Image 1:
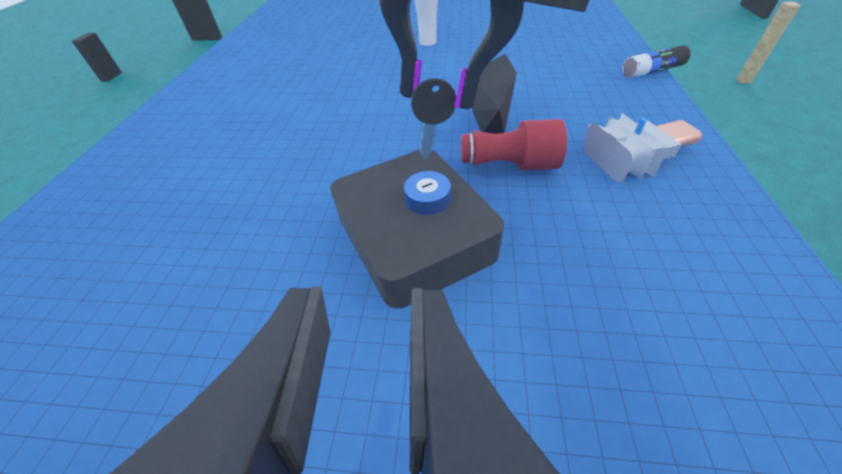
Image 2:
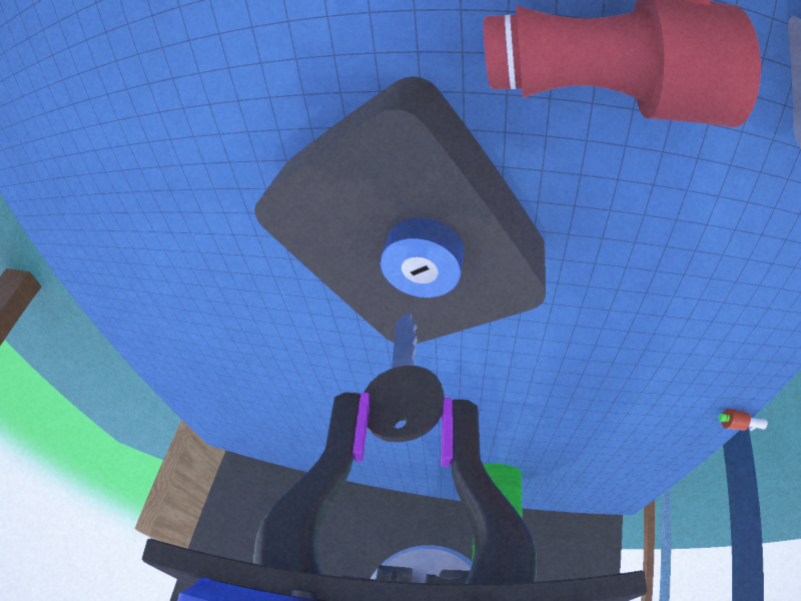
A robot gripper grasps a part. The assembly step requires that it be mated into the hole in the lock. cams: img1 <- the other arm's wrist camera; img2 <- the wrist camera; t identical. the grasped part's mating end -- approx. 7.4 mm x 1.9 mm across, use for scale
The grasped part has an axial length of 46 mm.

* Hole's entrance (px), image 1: (427, 185)
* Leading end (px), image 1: (425, 157)
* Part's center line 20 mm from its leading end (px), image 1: (430, 126)
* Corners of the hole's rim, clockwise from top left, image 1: (420, 186), (431, 182), (433, 184), (422, 188)
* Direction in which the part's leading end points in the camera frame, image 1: [-0.11, 0.71, 0.69]
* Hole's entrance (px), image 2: (419, 270)
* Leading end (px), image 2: (408, 315)
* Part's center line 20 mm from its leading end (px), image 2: (404, 363)
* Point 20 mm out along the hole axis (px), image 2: (408, 313)
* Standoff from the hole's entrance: 21.2 mm
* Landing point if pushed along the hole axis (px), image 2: (419, 270)
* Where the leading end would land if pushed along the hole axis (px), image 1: (427, 185)
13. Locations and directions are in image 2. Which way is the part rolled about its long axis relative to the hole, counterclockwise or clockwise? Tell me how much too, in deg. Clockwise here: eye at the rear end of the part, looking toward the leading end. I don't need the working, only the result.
22 degrees clockwise
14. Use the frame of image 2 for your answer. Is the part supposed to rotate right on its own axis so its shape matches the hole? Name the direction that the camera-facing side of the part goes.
No
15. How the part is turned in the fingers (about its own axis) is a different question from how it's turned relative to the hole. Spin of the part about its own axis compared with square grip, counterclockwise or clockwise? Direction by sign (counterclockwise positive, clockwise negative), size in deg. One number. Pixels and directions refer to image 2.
17
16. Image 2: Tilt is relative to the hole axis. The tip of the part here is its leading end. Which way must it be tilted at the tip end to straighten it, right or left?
right
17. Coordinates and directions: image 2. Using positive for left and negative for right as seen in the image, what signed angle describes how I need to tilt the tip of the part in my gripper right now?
-8°
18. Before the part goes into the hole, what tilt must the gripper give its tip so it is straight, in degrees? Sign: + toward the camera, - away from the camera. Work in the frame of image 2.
+7°
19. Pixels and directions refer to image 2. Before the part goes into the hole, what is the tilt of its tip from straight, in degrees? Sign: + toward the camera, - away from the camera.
-7°
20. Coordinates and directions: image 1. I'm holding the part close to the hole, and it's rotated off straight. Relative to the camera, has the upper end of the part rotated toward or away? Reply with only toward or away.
away
